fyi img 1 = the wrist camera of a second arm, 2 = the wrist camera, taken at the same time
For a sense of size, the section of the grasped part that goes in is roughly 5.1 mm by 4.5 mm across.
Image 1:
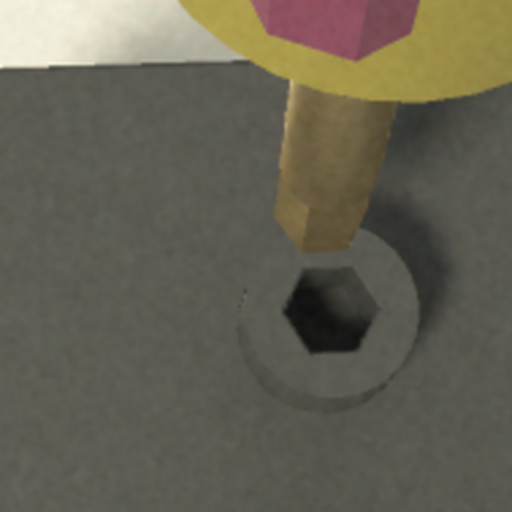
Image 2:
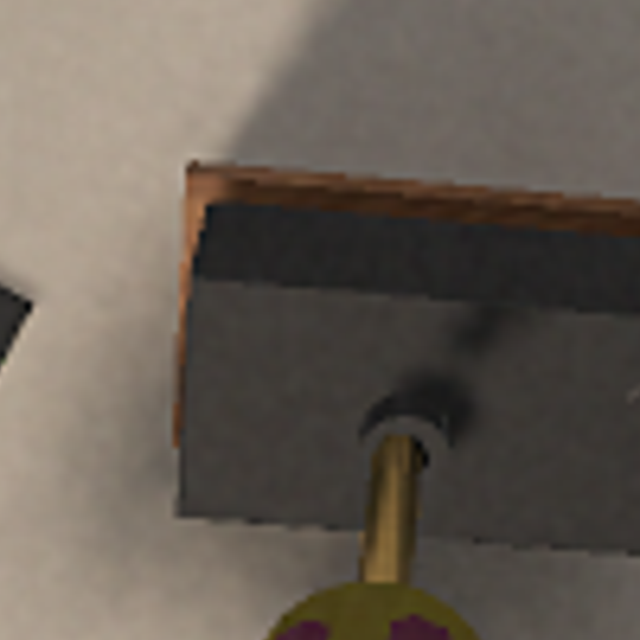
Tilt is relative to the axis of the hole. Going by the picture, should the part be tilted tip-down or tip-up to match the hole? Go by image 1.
tip-up

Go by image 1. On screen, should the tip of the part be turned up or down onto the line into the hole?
up

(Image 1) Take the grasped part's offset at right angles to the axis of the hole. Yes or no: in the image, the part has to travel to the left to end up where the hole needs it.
No

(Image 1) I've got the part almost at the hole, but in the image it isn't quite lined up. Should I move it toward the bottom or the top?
bottom

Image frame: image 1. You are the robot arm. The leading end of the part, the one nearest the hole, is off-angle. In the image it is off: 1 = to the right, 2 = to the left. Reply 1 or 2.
1

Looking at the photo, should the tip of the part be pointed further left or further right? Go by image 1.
It should be pointed further left.
